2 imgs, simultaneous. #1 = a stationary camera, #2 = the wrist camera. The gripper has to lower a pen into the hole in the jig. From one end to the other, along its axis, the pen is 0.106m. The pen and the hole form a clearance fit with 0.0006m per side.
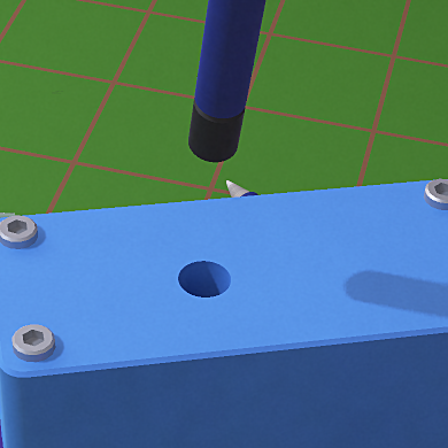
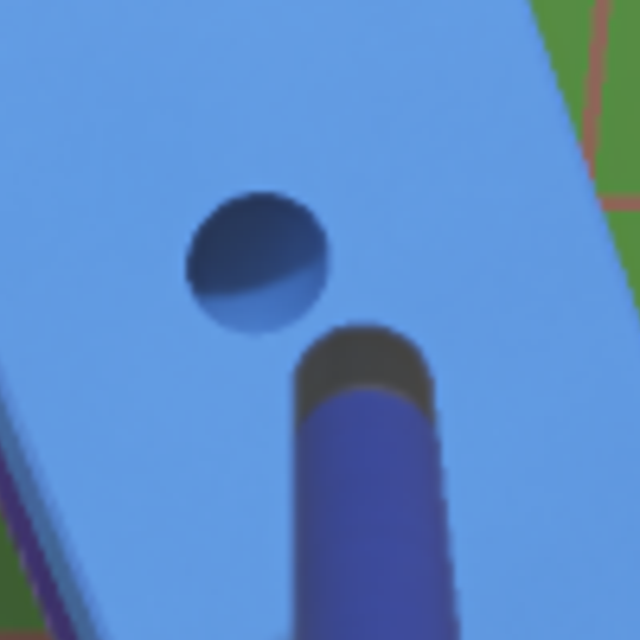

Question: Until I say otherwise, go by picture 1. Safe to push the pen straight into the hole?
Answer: No. Tilt the pen's rear end 4° left and 12° away from the camera, pivoting on its leading end. Then guide it straight in.
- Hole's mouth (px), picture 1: (204, 279)
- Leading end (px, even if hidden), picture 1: (212, 147)
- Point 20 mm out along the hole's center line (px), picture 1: (210, 181)
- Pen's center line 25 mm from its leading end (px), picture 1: (232, 25)
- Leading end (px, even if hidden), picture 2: (361, 383)
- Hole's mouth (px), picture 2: (258, 263)
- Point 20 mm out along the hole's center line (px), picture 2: (334, 350)
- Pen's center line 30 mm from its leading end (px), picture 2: (375, 625)
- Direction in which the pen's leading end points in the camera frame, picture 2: [0.09, -0.36, 0.93]
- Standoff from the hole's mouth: 0.026 m
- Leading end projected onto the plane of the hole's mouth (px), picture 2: (258, 264)
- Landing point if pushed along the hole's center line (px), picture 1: (204, 279)
